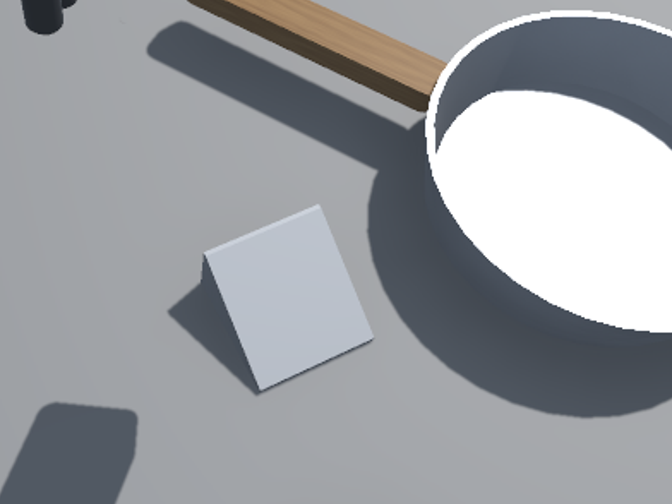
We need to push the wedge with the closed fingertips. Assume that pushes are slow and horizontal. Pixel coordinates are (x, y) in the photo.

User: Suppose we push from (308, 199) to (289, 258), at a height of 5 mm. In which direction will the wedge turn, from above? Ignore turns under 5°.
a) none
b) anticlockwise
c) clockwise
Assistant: c
